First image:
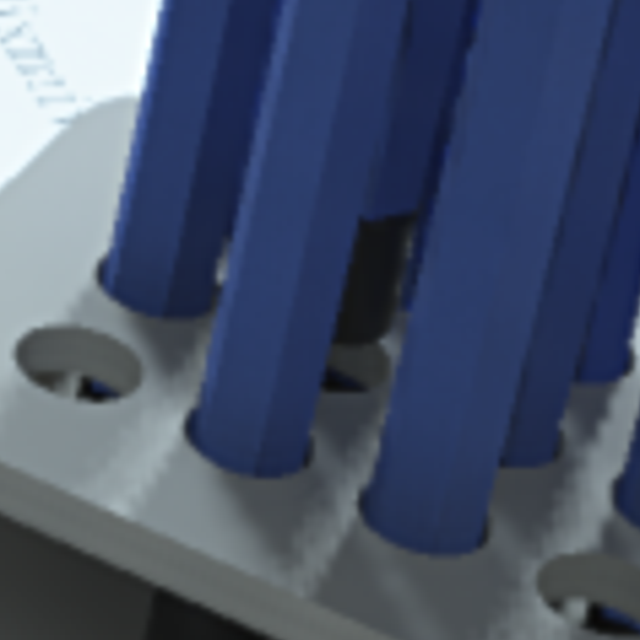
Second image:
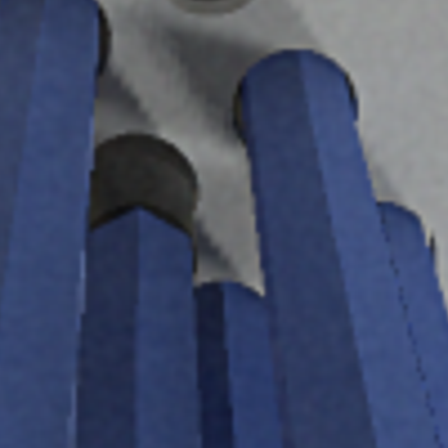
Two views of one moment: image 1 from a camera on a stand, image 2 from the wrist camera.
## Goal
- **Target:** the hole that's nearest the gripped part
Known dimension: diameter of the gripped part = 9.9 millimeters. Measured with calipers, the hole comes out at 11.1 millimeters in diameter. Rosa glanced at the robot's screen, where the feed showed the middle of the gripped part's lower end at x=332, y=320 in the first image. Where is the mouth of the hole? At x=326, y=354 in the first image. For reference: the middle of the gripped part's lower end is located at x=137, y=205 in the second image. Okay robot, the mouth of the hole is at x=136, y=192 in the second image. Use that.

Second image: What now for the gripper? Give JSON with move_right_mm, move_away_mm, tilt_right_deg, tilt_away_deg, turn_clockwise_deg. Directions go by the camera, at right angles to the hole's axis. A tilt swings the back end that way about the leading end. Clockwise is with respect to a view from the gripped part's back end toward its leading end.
{"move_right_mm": -0.1, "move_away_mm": 0.1, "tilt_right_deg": 0, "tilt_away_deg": 0, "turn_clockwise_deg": 0}
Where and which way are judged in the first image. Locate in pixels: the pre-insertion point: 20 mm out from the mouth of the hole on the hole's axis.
x=369, y=163
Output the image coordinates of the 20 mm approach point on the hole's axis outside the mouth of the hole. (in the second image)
x=135, y=277
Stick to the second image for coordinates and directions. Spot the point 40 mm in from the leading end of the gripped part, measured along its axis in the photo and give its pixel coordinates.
x=136, y=400
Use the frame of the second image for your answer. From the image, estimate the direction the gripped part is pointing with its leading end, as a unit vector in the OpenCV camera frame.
[-0.03, -0.45, 0.89]
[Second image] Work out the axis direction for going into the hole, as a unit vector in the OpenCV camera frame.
[-0.03, -0.45, 0.89]
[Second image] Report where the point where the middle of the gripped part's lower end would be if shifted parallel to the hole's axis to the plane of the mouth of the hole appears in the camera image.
x=137, y=191
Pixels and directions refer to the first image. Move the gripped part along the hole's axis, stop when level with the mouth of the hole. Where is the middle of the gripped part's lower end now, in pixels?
x=324, y=354
